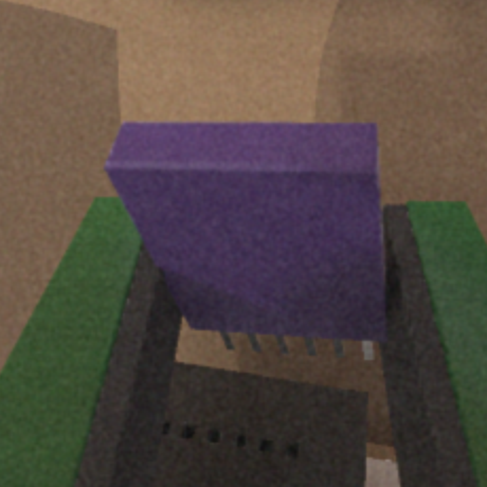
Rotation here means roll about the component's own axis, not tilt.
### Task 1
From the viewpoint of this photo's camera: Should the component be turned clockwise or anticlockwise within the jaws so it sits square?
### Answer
anticlockwise
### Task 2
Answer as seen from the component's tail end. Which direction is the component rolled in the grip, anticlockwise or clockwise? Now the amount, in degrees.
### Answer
clockwise, 6°
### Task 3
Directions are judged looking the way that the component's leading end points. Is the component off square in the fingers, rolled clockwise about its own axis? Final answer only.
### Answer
yes
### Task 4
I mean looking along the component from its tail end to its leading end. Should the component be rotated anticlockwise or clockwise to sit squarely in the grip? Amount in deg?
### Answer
anticlockwise, 6°
